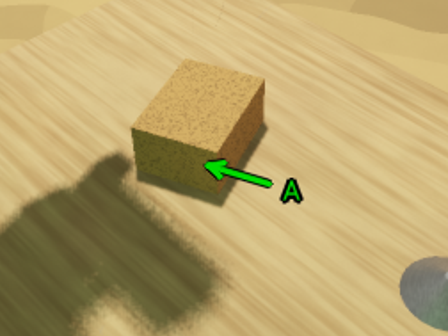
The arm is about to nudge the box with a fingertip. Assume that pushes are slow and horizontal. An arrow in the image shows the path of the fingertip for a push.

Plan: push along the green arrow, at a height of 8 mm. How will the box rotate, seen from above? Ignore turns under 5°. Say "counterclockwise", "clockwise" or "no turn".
clockwise
